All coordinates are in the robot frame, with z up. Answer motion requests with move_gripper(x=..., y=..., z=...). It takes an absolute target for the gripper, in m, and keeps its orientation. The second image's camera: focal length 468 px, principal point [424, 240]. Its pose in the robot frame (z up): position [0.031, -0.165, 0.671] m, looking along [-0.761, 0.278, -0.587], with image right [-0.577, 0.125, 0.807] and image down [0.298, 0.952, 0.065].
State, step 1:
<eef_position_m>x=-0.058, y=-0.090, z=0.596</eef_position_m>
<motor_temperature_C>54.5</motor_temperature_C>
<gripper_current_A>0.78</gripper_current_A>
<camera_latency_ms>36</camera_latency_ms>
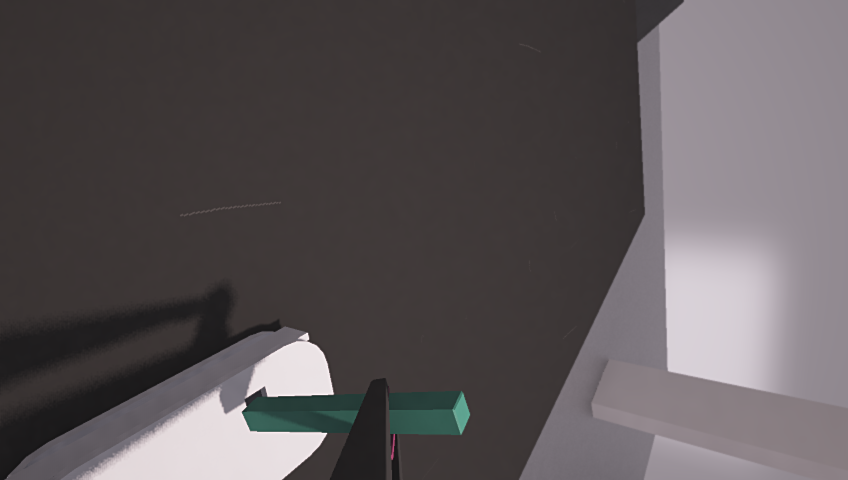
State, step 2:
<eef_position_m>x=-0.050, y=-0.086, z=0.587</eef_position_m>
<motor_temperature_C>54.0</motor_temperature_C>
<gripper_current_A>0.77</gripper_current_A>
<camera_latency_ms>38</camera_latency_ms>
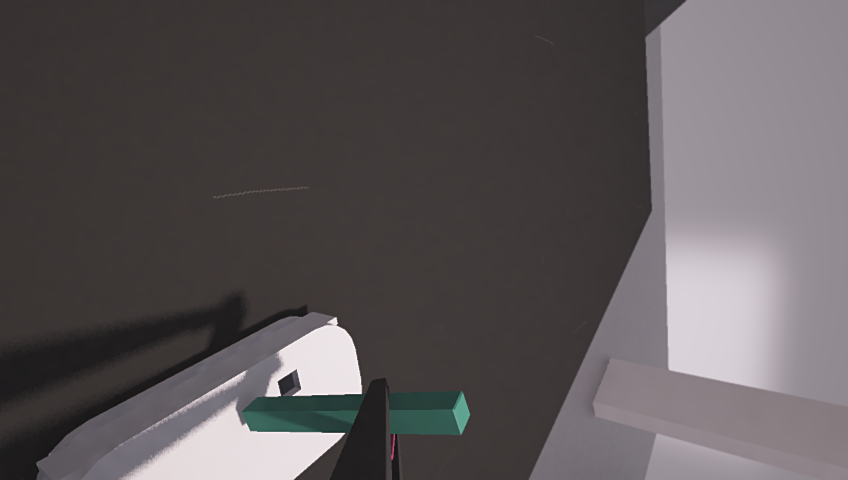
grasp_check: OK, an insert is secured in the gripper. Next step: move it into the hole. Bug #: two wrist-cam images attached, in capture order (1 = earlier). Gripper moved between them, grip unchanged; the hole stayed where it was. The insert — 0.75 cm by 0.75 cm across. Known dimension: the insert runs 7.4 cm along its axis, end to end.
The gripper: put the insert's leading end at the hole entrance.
move_gripper(x=-0.067, y=-0.086, z=0.585)
